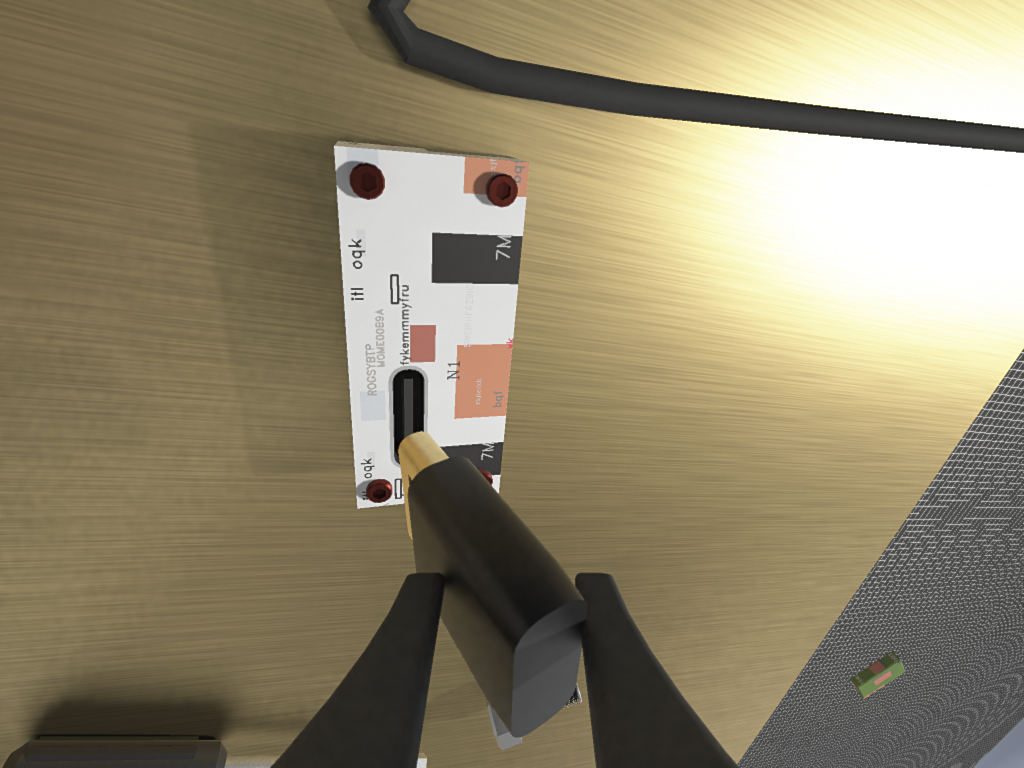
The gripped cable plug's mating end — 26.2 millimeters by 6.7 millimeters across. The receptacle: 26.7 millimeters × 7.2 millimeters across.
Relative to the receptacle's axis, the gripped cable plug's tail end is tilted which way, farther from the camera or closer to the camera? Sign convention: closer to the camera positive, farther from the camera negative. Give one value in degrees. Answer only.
-4
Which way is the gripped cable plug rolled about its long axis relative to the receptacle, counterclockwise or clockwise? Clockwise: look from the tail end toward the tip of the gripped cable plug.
counterclockwise
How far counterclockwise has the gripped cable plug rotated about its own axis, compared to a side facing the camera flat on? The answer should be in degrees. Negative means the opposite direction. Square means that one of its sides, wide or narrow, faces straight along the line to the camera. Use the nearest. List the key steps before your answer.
Across its tip, its midline runs from x=403, y=493 to x=434, y=480
Square to the camera, that would run from x=404, y=497 to x=433, y=476
So it's rolled about 21° clockwise
So: -21
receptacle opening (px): x=408, y=419
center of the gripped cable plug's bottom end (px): x=419, y=486
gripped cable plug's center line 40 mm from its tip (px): x=537, y=657
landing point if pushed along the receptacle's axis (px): x=409, y=419
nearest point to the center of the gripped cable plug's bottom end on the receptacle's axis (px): x=419, y=487
